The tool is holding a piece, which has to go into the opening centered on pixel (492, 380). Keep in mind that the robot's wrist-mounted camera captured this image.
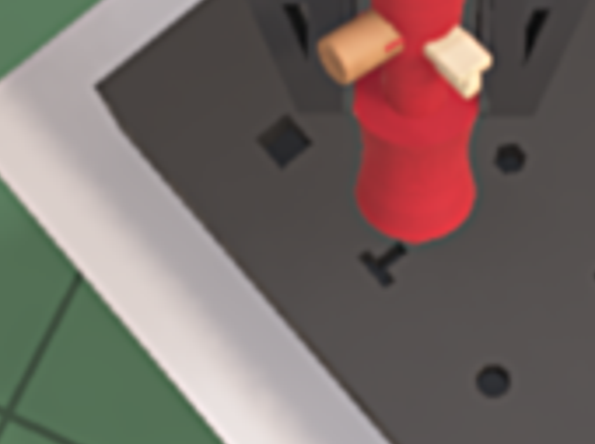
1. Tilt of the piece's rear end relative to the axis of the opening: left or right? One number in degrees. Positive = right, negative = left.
1
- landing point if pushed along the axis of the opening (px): [421, 330]
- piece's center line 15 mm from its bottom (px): [415, 121]
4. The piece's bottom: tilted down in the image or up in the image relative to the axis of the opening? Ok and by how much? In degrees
18° down
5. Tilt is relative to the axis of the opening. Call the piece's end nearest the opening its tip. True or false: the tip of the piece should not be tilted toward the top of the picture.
False
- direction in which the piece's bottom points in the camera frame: [-0.02, 0.42, 0.91]
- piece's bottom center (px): [414, 226]
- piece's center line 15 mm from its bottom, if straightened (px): [411, 173]
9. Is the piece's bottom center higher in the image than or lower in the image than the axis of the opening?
higher
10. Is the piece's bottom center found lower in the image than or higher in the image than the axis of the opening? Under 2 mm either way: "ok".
higher
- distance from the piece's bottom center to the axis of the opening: 10 mm
